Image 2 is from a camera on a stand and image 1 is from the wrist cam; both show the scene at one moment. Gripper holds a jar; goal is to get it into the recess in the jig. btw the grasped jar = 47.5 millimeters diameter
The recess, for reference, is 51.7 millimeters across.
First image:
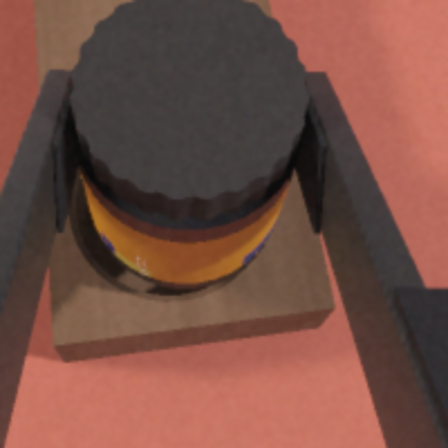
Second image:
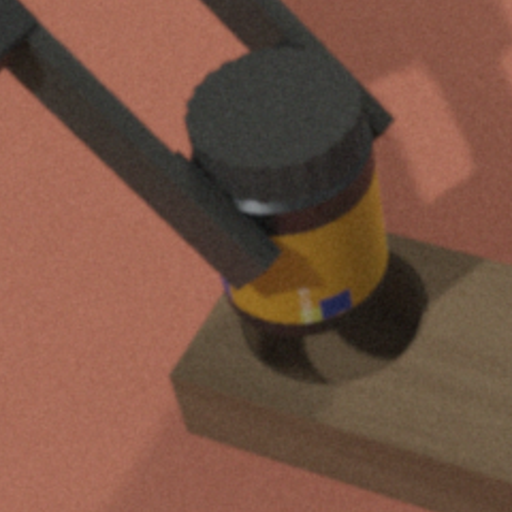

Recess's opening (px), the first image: [169, 198]
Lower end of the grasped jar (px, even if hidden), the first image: [184, 196]
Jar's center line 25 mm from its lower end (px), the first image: [185, 160]
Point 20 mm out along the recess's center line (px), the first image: [169, 172]
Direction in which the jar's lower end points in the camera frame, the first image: [-0.01, 0.49, 0.87]
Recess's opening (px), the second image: [334, 309]
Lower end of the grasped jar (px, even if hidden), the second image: [306, 277]
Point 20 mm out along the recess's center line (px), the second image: [326, 263]
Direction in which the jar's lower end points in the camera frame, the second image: [0.07, 0.59, 0.81]
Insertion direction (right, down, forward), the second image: [0.07, 0.59, 0.81]
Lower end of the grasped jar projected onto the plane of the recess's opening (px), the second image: [313, 312]
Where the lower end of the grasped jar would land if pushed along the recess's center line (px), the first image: [183, 215]
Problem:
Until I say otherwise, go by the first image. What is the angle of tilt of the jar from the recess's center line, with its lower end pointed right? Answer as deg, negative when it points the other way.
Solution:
0
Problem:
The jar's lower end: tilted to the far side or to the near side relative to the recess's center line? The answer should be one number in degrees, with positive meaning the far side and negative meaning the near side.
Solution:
0
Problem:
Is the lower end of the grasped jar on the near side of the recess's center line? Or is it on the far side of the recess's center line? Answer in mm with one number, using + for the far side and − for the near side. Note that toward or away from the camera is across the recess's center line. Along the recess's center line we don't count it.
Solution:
-4.7
